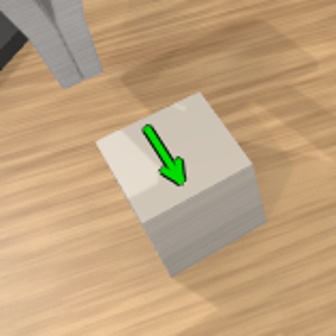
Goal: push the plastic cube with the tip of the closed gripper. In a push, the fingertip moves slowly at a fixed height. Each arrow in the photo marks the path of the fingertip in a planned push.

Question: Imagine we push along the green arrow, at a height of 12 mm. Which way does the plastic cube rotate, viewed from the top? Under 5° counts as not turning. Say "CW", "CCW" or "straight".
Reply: straight
